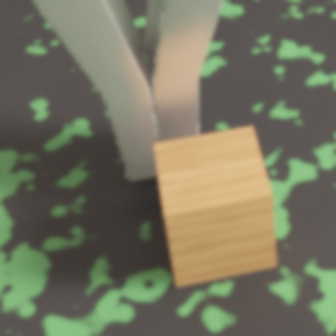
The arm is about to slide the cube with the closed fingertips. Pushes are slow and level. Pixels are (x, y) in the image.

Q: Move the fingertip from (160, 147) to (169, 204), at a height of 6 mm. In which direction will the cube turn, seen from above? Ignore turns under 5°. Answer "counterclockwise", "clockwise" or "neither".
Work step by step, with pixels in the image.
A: In the image, it goes mostly down.
The center of mass is at (215, 204). Projected to the push's height, it's at (217, 220).
The push's line passes left of the center of mass.
Pushing down, left of the center of mass, turns it counterclockwise.
Answer: counterclockwise
